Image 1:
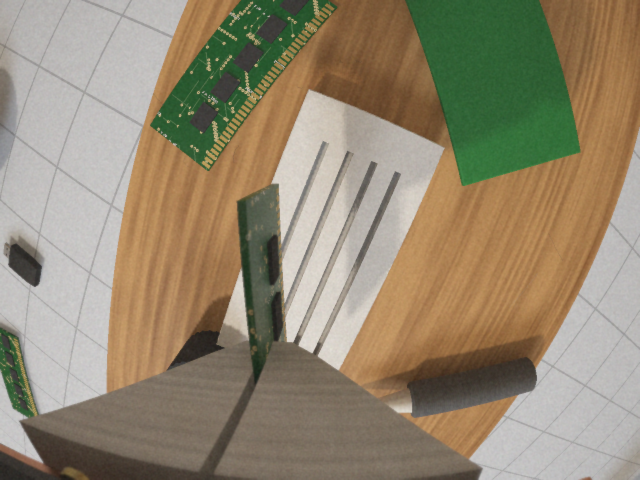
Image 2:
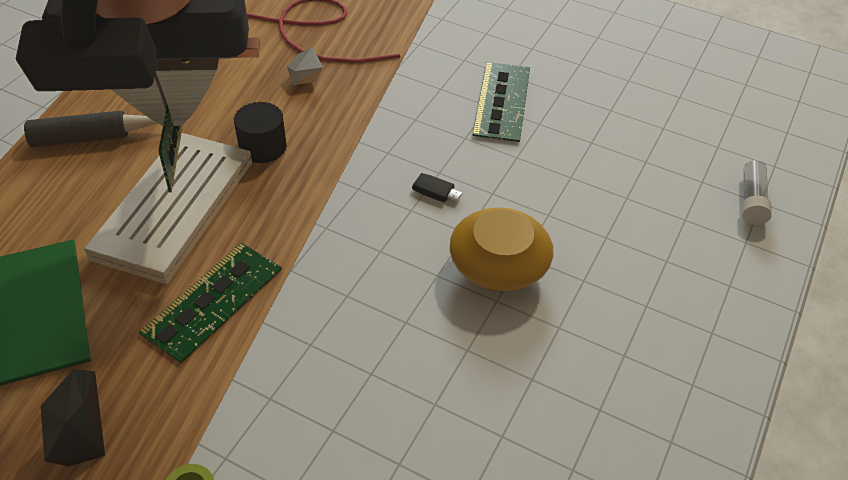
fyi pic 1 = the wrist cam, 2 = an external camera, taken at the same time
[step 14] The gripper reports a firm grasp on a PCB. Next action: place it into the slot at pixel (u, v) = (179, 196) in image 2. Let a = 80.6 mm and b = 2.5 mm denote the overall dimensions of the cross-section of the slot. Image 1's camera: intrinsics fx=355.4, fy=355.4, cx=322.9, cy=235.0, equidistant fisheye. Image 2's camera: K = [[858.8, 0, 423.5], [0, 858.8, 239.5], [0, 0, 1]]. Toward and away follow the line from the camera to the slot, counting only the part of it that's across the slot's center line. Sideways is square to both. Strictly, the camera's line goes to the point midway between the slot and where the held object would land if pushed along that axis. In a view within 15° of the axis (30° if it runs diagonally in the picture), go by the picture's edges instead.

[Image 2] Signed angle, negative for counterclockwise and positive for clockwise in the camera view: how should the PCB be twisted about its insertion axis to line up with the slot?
23°

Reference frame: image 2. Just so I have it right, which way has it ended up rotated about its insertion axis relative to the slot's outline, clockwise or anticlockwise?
Anticlockwise

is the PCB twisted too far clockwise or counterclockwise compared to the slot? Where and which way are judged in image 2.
counterclockwise

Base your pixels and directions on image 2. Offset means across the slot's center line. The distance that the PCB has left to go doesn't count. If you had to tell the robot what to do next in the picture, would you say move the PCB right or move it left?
I'd say move it left.

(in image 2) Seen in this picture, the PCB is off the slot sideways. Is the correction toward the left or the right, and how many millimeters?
Toward the left, 7 mm

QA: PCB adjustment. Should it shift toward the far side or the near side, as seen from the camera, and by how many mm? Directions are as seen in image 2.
Near side, 8 mm

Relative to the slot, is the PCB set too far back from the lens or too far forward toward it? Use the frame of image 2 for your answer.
Too far back from the lens, 8 mm.
